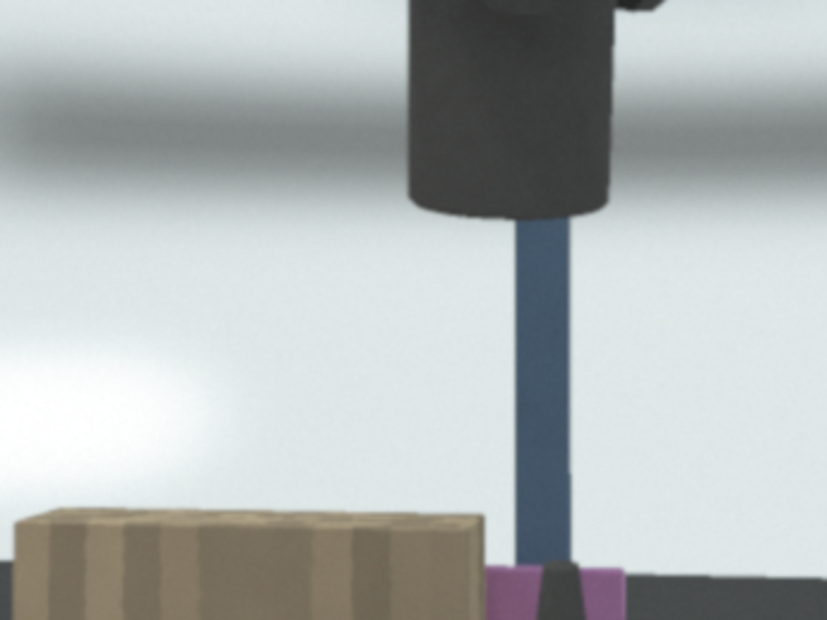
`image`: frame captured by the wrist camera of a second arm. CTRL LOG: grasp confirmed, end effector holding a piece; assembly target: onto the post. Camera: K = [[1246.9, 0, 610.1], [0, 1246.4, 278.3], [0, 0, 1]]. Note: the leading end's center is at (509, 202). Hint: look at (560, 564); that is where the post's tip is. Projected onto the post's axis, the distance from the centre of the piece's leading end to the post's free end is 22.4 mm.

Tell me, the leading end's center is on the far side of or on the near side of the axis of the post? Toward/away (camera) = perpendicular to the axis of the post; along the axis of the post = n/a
near side

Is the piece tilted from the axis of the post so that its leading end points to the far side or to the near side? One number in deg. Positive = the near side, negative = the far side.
-9.1

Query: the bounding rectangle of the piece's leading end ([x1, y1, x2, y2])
[408, 186, 608, 221]

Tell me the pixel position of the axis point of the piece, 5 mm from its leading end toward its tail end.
(510, 118)

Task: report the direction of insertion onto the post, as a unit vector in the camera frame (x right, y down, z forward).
[0.00, 1.00, 0.07]

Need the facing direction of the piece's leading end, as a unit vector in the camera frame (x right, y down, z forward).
[-0.03, 0.97, 0.23]

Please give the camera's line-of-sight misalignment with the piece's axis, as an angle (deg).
80.0°

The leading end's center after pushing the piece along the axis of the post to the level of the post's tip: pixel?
(511, 574)

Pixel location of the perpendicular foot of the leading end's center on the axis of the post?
(559, 202)
